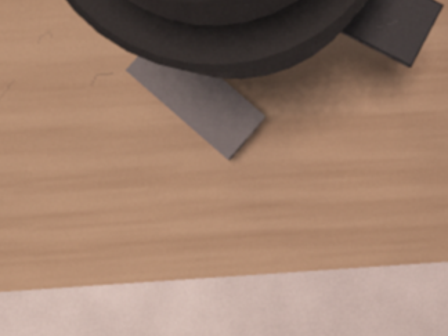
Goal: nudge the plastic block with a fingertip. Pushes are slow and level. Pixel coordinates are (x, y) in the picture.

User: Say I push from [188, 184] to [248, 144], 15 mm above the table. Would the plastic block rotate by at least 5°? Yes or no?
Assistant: Yes
